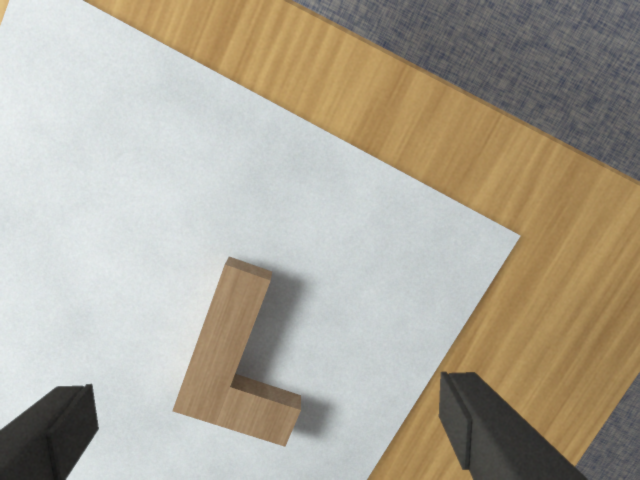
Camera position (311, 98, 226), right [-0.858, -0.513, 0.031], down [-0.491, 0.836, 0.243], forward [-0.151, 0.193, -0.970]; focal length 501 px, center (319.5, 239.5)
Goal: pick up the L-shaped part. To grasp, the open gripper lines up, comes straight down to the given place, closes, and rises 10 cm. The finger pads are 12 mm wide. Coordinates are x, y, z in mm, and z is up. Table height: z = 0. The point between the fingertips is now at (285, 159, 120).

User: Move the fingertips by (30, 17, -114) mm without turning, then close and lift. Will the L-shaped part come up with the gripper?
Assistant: No.

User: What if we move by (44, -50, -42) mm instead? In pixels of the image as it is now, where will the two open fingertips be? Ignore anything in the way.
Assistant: (87, 116) and (372, 110)

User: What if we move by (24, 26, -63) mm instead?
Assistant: (73, 333) and (299, 326)
